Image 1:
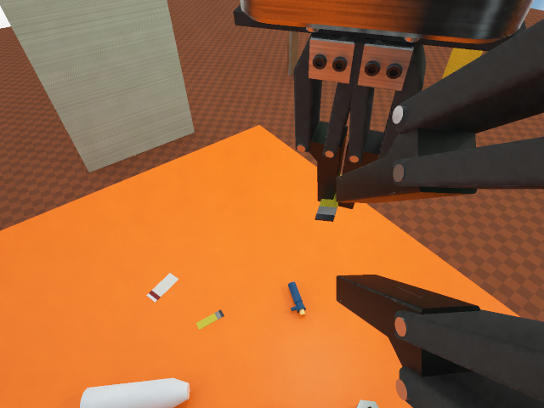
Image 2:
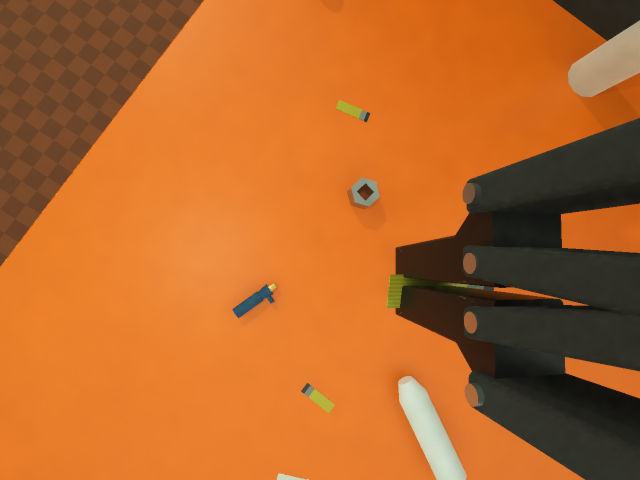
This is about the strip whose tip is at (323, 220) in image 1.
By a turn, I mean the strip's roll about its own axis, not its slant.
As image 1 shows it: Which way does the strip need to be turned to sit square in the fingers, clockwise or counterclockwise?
clockwise

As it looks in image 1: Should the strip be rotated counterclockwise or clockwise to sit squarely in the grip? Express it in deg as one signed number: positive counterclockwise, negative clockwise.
-14.4

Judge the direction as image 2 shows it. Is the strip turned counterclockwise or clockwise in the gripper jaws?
clockwise

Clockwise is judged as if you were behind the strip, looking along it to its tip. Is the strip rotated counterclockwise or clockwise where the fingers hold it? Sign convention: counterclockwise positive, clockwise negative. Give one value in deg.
-14.4
